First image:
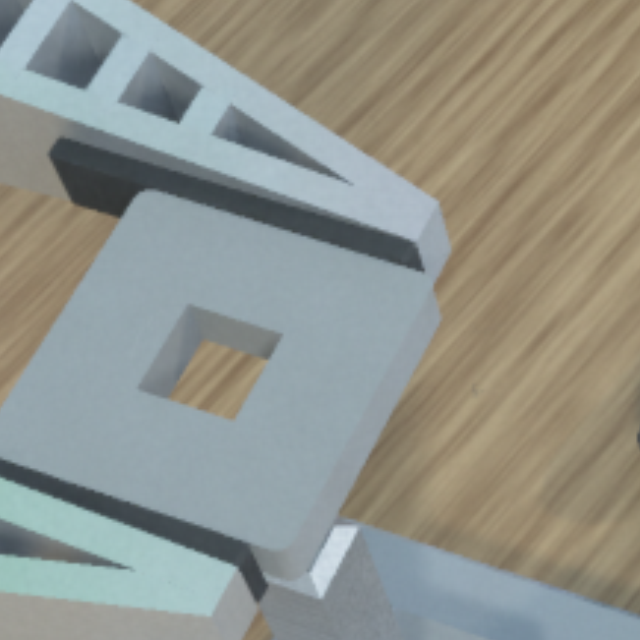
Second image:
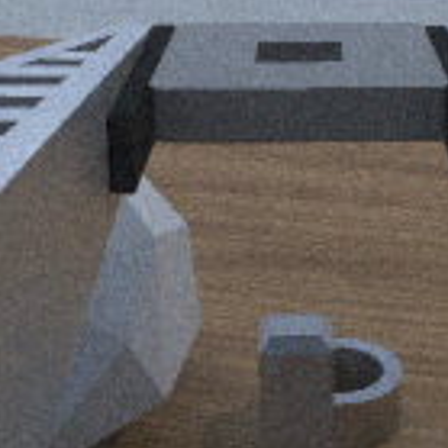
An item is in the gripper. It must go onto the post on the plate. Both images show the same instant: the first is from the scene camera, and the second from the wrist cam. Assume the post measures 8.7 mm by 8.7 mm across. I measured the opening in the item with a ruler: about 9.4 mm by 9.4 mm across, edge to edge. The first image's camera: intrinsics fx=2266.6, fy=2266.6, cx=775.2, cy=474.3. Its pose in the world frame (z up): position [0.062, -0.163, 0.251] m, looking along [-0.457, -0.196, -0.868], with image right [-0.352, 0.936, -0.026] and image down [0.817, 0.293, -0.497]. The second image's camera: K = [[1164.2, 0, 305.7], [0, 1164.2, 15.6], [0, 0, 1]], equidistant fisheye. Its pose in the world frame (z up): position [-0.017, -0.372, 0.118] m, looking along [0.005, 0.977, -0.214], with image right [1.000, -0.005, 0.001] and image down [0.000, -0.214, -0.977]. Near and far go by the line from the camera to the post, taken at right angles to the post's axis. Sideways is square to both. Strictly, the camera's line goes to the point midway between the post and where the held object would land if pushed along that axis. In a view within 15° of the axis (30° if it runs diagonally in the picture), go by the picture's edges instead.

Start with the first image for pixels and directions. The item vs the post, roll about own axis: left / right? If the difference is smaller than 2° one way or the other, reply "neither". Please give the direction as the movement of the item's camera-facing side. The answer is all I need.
neither
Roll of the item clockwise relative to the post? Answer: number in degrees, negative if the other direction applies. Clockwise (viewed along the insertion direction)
0
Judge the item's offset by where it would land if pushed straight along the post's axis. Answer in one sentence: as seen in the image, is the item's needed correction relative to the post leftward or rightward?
Its needed correction is rightward.
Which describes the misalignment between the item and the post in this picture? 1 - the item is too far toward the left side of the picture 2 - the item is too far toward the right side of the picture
1
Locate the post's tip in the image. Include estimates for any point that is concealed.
(297, 541)
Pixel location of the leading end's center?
(225, 396)
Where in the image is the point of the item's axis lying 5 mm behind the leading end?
(212, 365)
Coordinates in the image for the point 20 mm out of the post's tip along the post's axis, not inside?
(251, 438)
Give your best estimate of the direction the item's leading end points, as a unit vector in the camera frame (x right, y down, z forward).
[0.02, 0.50, 0.87]
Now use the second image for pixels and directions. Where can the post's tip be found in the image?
(296, 324)
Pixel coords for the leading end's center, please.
(299, 101)
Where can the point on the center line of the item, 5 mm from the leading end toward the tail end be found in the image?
(299, 57)
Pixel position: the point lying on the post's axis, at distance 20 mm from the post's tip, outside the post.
(296, 165)
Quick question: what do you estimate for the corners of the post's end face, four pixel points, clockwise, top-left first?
(273, 313), (319, 313), (320, 335), (272, 335)
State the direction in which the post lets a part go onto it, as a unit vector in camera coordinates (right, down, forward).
[0.00, 0.98, 0.21]
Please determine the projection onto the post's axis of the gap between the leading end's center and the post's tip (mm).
28
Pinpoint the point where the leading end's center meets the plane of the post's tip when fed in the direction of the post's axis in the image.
(299, 326)
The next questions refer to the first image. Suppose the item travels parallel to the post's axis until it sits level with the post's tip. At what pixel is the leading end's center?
(291, 543)
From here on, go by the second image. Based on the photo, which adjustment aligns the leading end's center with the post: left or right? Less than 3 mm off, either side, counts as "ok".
ok
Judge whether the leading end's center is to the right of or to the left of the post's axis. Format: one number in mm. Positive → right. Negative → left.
0
